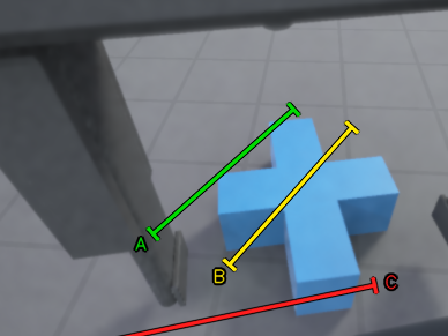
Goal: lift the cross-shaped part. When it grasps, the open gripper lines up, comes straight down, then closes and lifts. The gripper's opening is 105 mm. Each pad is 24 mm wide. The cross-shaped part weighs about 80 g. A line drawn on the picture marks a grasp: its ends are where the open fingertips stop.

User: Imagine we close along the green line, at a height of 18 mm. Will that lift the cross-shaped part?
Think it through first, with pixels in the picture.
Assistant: Open fingertips: (153, 233) and (293, 109)
Way in: clear.
The fingers overlap it by 10 mm from their tips.
They only catch its edge, so the first finger pushes it aside.
Answer: No.
